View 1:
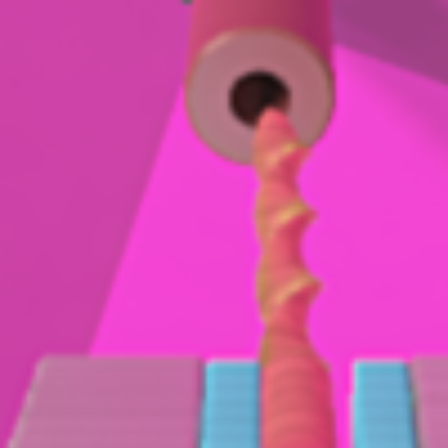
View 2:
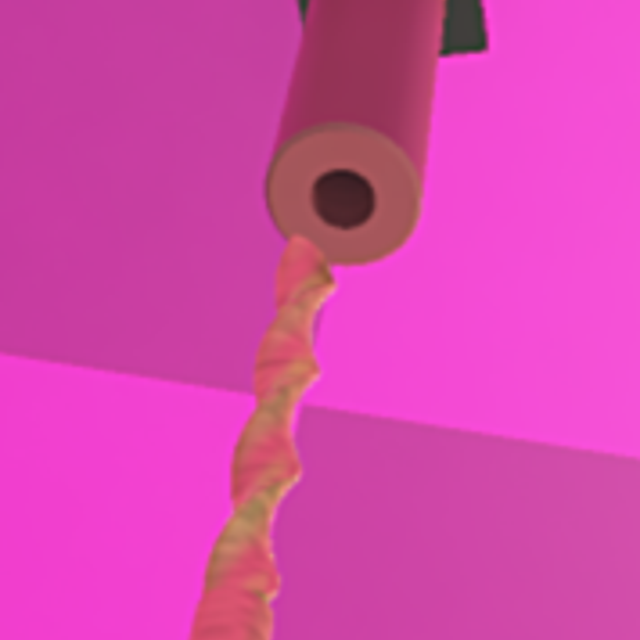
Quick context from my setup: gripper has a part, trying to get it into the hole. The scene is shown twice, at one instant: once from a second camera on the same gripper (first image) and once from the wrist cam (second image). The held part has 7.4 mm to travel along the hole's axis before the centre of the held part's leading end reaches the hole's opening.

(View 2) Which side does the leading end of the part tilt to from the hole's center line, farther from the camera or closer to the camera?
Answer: closer
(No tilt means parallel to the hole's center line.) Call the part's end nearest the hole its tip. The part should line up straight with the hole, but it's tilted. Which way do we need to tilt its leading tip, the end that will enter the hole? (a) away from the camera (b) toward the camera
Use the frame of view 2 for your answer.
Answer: a
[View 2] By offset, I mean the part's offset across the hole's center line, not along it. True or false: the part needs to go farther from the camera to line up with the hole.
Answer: False
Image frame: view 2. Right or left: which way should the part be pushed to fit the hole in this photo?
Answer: It should be pushed to the right.
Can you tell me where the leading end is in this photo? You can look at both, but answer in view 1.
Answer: (282, 133)
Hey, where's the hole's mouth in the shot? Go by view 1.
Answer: (259, 99)
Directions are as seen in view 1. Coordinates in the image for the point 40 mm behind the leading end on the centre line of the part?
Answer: (296, 423)
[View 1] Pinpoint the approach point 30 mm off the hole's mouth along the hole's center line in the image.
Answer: (256, 297)
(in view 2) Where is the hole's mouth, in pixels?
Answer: (343, 199)
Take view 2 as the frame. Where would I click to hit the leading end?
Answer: (311, 259)
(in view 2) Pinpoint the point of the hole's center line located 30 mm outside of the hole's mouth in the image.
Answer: (299, 441)
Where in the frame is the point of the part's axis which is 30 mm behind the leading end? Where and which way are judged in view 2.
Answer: (250, 542)
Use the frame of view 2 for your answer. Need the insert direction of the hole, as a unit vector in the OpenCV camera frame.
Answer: [-0.02, -0.63, 0.77]
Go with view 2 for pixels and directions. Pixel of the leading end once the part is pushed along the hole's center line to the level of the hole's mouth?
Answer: (321, 207)
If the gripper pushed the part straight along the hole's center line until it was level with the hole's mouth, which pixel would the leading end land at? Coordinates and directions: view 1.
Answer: (281, 91)
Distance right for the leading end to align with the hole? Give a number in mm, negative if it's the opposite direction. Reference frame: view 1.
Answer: -1.6
